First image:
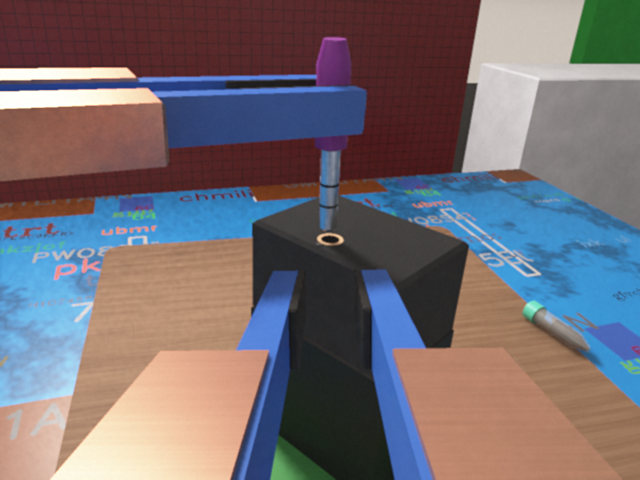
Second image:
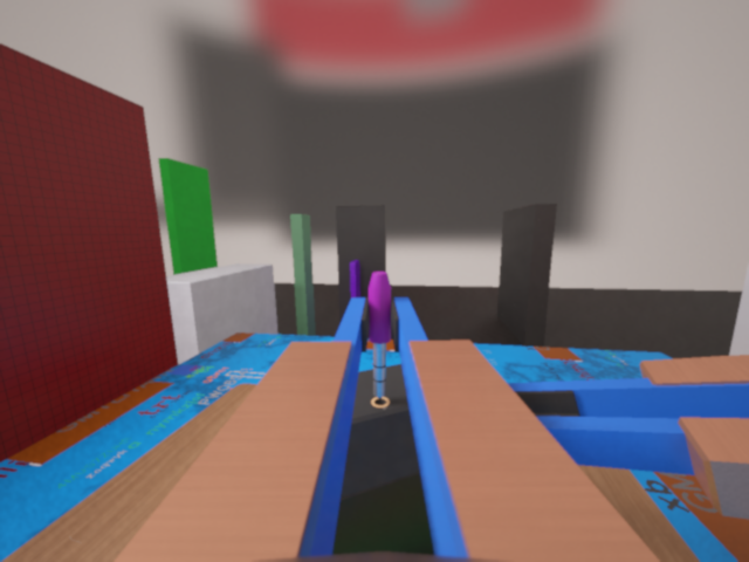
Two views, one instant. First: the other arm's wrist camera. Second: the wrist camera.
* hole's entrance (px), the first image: (330, 239)
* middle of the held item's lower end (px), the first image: (327, 228)
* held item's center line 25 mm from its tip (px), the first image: (330, 160)
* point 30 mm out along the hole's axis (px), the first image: (335, 157)
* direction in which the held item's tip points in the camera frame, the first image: [-0.03, 0.88, 0.47]
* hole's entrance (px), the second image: (380, 401)
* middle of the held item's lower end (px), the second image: (379, 395)
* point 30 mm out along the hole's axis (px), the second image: (379, 346)
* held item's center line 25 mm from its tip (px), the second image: (379, 349)
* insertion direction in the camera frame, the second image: [0.01, 0.99, 0.17]
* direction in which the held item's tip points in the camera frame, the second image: [0.00, 0.98, 0.20]
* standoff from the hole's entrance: 4.3 mm
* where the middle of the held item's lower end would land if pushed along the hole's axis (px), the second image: (379, 403)
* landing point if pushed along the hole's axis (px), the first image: (327, 239)
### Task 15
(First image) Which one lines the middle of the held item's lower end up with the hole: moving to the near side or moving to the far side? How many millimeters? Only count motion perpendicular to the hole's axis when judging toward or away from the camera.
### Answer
far side, 0.2 mm
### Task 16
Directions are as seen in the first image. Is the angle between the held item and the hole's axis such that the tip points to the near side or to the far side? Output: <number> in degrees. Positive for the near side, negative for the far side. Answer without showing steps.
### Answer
-1.6
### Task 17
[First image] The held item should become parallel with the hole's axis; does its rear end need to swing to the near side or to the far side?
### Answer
far side
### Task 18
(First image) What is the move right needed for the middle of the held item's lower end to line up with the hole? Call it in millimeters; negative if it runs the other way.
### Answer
1.1
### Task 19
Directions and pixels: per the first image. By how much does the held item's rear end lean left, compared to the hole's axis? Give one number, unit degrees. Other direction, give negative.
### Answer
1.4
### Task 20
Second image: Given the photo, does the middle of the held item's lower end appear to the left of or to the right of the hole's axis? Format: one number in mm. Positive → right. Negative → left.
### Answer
-0.3
